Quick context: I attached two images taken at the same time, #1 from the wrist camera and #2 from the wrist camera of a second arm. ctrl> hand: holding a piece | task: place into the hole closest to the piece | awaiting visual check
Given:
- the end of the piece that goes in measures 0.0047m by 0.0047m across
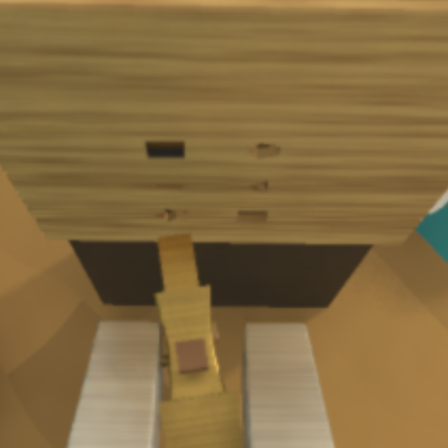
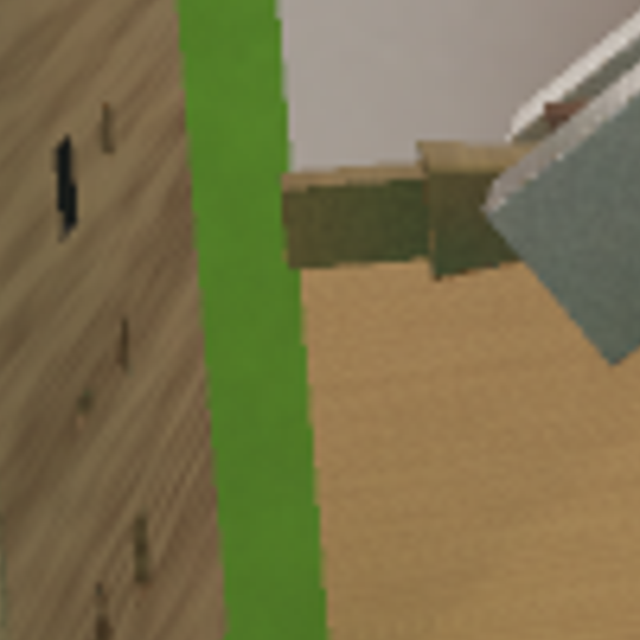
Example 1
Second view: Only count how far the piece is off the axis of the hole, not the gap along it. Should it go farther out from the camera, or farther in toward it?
Farther in toward the camera, 2 mm.

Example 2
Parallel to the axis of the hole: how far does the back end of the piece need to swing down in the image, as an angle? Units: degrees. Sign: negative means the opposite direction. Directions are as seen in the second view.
1

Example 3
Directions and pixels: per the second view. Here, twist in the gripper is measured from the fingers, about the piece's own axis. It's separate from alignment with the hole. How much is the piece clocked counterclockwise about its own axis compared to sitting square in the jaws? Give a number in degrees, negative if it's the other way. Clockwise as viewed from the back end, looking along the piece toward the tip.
0

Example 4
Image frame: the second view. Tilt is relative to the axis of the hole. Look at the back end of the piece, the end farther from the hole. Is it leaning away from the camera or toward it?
Away

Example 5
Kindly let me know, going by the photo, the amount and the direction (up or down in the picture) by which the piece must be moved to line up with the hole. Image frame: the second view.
Up, 3 mm

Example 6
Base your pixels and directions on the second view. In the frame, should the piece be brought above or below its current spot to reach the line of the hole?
Above

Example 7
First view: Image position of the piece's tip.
[174, 240]

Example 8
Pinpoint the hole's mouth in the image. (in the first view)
[165, 149]

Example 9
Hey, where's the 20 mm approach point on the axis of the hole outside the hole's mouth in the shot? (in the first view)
[162, 290]

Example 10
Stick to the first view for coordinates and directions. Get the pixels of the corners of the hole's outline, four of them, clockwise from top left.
[144, 140], [184, 141], [185, 158], [147, 157]

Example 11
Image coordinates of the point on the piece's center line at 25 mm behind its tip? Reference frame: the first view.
[200, 415]

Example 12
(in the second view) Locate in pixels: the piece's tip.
[283, 221]

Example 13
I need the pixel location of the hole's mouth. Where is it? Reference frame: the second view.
[66, 186]

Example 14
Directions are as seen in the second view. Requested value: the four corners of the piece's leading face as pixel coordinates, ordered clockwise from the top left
[279, 172], [282, 189], [287, 271], [284, 253]

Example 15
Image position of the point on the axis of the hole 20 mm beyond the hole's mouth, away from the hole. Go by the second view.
[418, 165]

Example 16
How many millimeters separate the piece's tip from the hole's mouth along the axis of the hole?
12 mm

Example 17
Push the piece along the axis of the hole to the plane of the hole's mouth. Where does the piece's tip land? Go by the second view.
[75, 233]

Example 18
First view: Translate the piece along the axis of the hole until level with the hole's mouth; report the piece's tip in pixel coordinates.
[176, 159]
